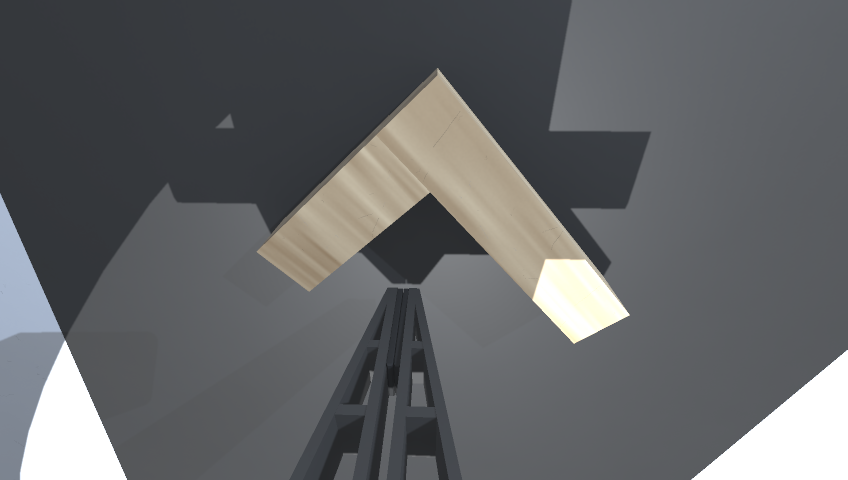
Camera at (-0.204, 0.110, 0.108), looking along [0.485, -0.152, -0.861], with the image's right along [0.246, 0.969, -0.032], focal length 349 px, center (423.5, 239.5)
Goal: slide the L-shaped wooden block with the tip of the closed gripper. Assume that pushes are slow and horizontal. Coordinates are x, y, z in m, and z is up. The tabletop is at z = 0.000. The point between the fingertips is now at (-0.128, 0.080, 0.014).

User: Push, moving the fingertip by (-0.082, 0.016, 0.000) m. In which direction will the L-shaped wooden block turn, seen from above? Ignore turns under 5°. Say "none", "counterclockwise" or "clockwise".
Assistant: clockwise

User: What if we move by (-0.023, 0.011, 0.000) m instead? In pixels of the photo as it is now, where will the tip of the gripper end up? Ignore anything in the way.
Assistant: (417, 240)
